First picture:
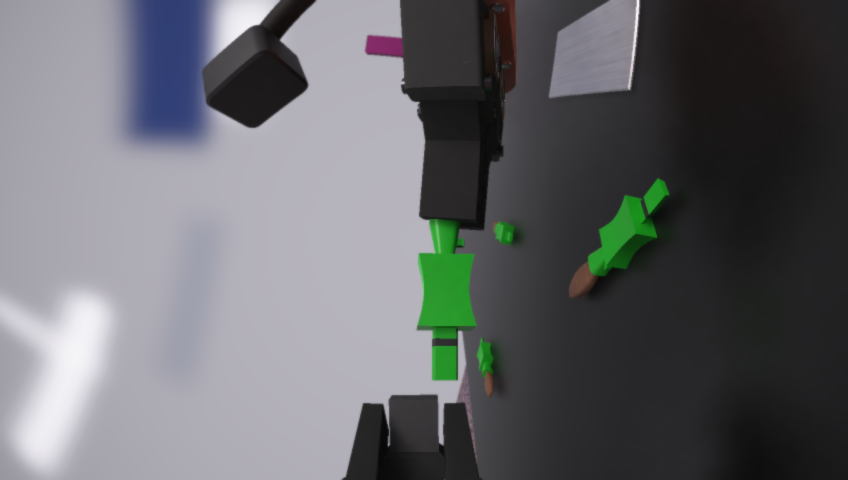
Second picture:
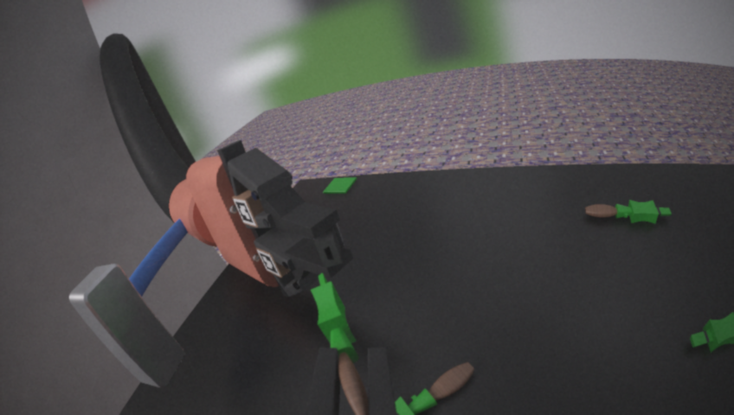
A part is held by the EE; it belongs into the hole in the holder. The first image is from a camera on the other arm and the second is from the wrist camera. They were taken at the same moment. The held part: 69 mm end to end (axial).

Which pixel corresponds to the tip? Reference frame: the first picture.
x=445, y=380
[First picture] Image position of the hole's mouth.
x=414, y=397
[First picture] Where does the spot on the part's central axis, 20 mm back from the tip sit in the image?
x=445, y=306
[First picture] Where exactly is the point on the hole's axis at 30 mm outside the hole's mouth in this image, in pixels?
x=412, y=290
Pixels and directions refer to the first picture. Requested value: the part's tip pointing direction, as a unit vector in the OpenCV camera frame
[-0.01, 0.92, -0.38]
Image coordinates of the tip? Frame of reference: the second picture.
x=323, y=279
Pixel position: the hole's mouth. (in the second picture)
x=328, y=253
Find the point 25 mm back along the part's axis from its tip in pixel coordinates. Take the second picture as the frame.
x=333, y=317
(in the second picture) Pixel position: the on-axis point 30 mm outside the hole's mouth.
x=331, y=298
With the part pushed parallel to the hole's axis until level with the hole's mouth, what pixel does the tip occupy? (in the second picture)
x=322, y=272
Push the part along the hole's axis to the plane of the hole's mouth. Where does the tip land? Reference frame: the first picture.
x=445, y=400
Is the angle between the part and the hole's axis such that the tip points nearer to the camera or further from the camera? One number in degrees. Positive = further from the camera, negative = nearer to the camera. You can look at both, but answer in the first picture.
-8
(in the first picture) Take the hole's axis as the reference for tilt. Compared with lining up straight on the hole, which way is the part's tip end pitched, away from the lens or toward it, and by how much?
Toward the lens, 8°
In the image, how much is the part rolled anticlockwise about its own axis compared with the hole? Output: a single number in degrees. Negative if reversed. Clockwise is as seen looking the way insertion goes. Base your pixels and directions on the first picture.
4
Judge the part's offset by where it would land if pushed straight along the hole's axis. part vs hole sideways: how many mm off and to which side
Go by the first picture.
8 mm, right
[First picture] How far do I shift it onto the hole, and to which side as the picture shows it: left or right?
8 mm to the left
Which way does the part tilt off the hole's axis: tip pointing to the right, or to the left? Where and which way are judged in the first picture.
Left
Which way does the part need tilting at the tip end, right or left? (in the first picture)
Right
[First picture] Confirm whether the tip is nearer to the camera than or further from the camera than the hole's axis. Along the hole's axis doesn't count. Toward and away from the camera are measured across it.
Nearer
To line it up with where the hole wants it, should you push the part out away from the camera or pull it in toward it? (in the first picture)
Push out
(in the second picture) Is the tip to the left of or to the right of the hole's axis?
Left
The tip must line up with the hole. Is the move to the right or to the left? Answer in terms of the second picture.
Right
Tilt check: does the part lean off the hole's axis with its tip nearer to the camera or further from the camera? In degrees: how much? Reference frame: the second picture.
1° further
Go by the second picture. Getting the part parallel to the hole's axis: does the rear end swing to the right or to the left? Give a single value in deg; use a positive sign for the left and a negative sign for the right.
8
